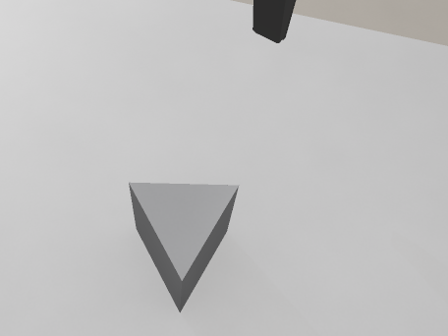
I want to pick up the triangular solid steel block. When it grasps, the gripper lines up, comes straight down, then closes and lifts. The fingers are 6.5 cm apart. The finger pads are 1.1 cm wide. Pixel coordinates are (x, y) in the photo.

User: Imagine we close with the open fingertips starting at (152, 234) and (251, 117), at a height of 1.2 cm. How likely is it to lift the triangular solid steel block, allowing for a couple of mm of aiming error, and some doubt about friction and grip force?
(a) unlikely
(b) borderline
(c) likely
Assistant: a
